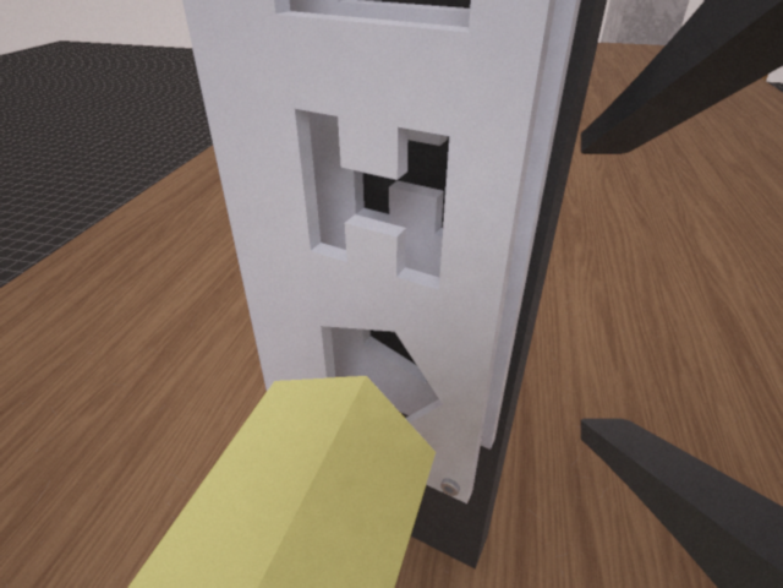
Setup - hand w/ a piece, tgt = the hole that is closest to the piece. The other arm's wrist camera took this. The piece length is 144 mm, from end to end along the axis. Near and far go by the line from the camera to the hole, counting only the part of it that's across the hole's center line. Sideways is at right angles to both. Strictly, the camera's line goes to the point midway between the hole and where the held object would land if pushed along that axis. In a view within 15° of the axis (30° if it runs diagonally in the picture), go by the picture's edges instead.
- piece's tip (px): [350, 427]
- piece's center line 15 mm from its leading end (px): [322, 485]
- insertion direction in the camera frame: [0.46, -0.52, 0.72]
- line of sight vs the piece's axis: 56°
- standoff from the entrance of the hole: 22 mm
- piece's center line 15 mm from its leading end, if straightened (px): [312, 481]
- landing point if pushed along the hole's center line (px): [396, 364]
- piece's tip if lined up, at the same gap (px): [328, 438]
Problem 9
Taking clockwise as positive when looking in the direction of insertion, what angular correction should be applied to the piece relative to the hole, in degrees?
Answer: 4°
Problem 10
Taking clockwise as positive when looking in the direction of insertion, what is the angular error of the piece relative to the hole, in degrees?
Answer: -4°
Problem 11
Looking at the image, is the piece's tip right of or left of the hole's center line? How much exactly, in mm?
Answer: 3 mm right
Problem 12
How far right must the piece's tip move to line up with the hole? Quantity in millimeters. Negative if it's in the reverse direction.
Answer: -3
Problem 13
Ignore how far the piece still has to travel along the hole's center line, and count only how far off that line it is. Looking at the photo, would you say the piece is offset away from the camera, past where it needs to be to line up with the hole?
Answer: No
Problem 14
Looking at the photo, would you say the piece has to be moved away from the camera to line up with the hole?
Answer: Yes
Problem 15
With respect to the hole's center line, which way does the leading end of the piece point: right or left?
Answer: left
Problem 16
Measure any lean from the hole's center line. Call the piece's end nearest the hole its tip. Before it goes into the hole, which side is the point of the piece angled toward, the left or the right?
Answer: It's angled toward the left.
